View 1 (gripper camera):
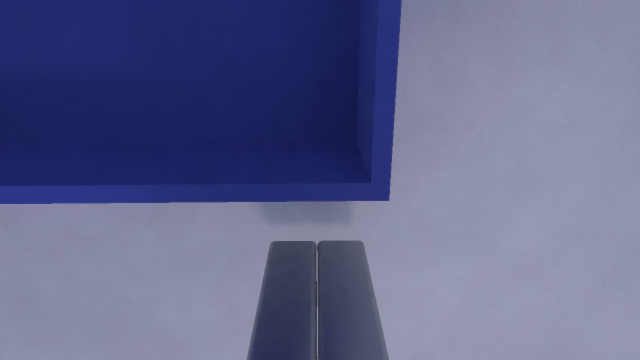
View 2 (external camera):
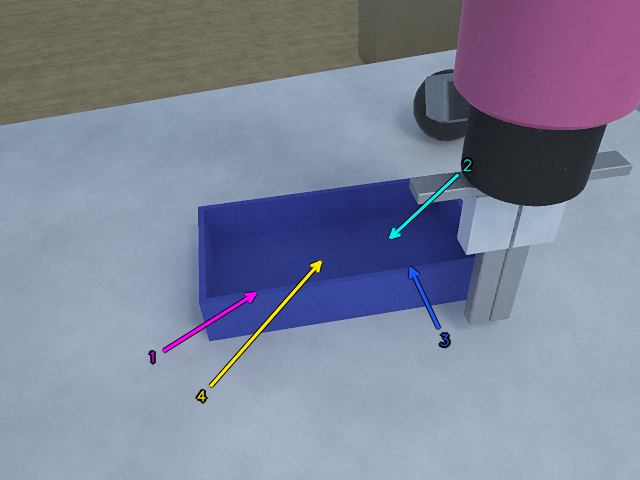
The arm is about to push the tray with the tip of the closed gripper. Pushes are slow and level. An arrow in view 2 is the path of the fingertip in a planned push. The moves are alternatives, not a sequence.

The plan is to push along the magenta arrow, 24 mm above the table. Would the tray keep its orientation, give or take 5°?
No.

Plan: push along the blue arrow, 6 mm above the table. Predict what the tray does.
It slides, and turns counterclockwise by about 15° (seen from above).
